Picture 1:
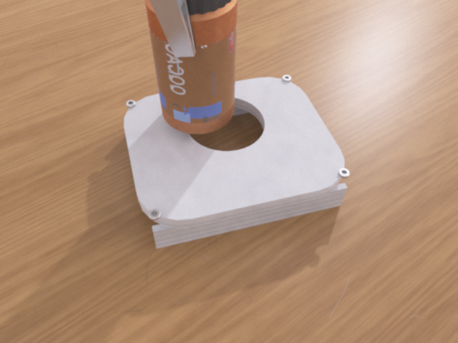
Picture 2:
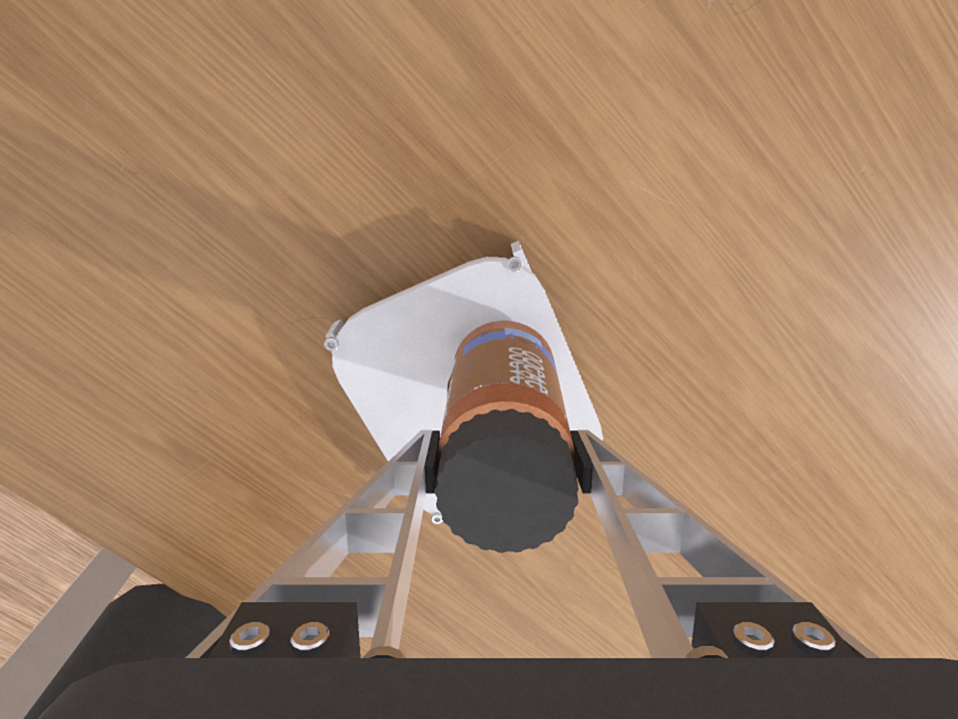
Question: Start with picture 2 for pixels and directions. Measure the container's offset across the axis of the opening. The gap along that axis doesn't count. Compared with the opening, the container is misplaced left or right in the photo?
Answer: Right

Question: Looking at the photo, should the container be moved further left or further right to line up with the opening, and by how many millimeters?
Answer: Further left, 2.5 mm

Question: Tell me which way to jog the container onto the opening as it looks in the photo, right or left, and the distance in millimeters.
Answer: Left, 2.5 millimeters

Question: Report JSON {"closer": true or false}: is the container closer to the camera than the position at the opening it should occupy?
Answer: {"closer": true}

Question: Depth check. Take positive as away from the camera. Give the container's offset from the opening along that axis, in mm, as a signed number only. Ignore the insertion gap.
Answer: -13.6

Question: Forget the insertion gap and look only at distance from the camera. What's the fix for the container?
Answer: Move it away from the camera.

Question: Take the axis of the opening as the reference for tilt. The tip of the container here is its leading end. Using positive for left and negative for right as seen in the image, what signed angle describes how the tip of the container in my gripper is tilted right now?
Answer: -2°

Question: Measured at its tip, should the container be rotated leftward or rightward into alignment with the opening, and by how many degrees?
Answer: Leftward, 2°

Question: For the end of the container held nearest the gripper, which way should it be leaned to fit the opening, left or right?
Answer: right
